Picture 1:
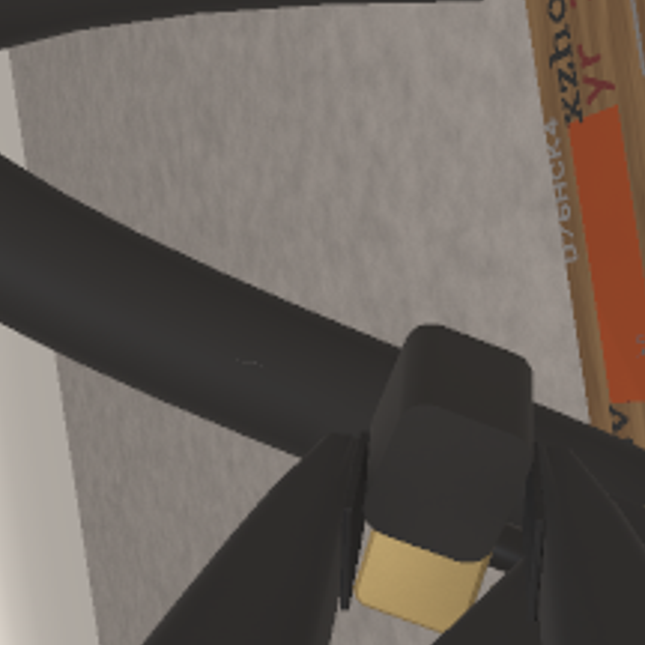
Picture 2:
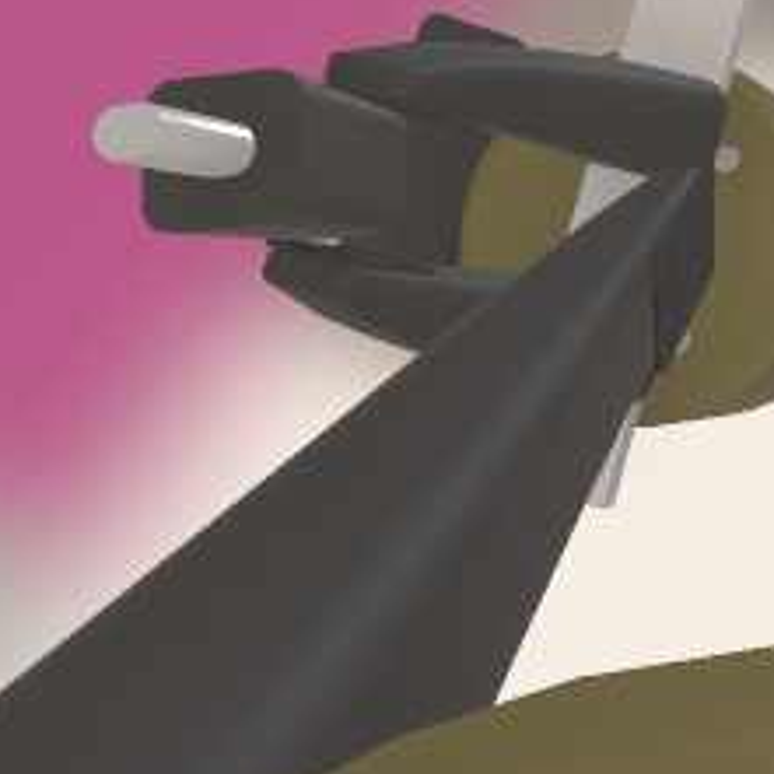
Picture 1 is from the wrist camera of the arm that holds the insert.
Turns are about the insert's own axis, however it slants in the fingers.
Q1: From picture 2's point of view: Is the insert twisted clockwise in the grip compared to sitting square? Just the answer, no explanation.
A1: No
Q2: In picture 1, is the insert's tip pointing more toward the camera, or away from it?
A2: Away
